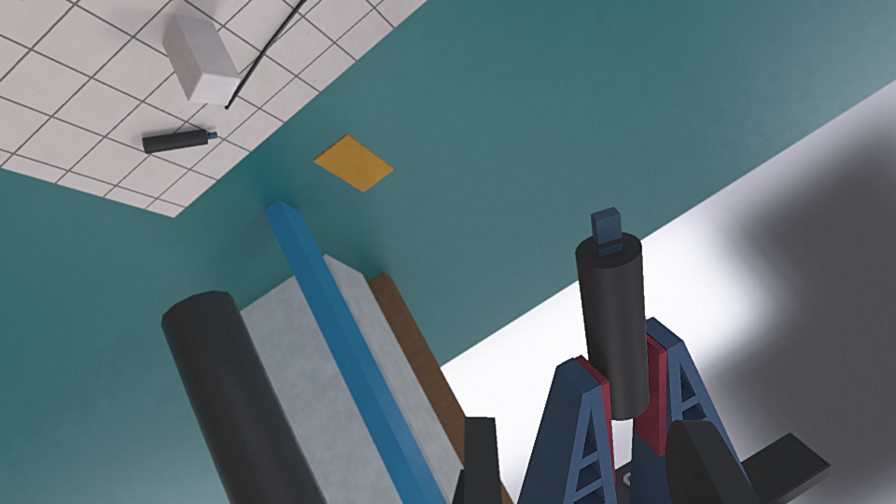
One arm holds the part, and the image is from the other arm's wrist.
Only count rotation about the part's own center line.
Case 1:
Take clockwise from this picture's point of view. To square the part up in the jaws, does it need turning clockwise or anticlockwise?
Anticlockwise
